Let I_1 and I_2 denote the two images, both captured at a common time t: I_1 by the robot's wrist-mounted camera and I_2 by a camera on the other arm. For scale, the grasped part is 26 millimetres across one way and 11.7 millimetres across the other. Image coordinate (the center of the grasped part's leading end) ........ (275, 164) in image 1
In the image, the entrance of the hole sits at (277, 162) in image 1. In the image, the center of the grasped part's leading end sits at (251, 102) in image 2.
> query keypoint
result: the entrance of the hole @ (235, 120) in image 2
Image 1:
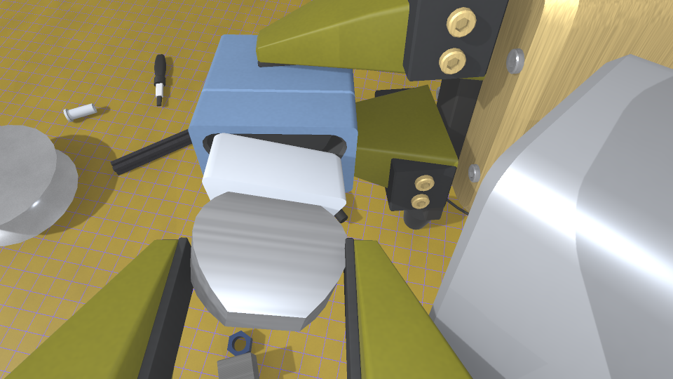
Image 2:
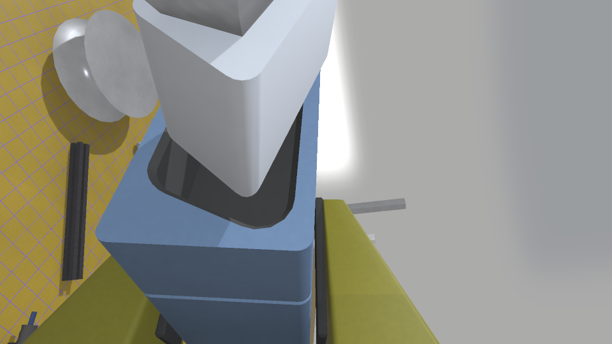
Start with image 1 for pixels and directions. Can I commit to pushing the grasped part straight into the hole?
No. Tilt the grasped part's back end 7° away from the camera, pivoting on its leading end. Turn it 15° counterclockwise, as seen from its back end. Move the grasped part 2.3 mm away from the camera. Then slide it straight in.
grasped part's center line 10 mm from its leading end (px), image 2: (250, 20)
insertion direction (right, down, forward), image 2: [0.00, 0.66, 0.75]
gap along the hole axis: 3.0 mm
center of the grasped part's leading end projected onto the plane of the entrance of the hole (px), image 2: (254, 122)
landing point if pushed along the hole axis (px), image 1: (277, 154)
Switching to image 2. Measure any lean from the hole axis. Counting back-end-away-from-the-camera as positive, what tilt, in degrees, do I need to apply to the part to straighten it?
5 degrees
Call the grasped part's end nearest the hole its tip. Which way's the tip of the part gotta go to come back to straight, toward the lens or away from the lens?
Toward
